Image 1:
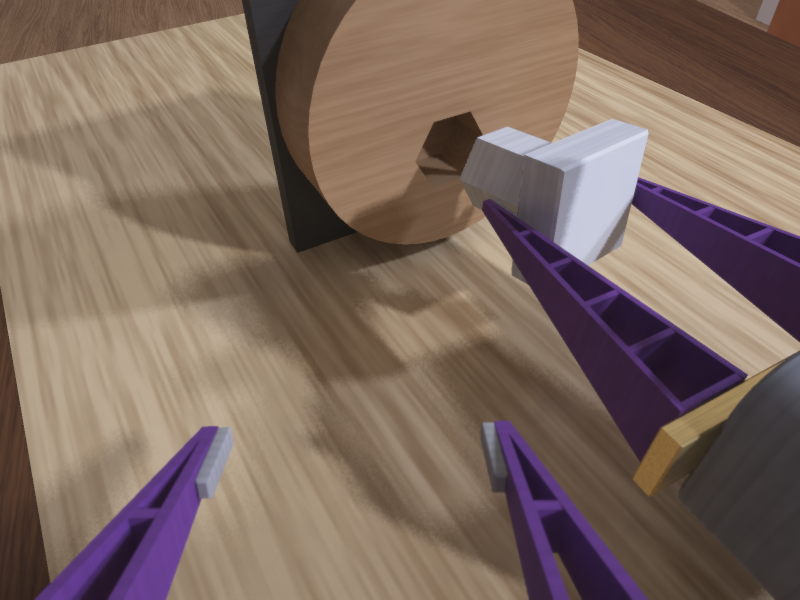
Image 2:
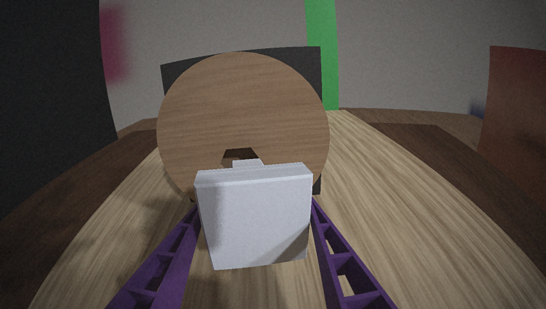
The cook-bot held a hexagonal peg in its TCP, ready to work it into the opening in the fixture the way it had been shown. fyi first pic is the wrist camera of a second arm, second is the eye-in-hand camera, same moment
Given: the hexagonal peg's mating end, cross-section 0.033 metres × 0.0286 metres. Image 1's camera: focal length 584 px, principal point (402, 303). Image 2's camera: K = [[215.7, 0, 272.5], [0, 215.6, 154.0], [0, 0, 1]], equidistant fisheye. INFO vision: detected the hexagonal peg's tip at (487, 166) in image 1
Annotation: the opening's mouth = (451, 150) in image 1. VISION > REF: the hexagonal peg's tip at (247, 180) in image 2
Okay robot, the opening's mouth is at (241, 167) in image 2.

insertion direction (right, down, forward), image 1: [-0.49, -0.60, 0.63]
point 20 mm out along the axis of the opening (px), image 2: (237, 182)
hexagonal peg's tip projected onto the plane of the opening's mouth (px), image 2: (249, 167)
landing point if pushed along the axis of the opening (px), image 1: (463, 146)
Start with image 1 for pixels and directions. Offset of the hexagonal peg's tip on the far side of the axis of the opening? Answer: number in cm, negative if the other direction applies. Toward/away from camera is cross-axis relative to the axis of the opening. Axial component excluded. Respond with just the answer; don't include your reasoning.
0.42
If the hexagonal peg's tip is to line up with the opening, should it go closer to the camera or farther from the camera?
closer
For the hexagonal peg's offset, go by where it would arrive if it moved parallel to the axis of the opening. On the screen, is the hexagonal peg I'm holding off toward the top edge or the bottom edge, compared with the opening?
top
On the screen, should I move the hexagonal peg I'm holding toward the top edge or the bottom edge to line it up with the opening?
bottom
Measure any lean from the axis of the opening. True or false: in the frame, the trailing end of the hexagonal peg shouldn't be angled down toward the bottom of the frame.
False
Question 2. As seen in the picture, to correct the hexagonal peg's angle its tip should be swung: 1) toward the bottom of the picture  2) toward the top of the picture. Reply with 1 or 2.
2
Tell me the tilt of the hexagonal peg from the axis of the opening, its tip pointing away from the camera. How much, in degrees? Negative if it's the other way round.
-4
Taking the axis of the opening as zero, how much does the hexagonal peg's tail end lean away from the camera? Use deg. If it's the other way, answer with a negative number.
4
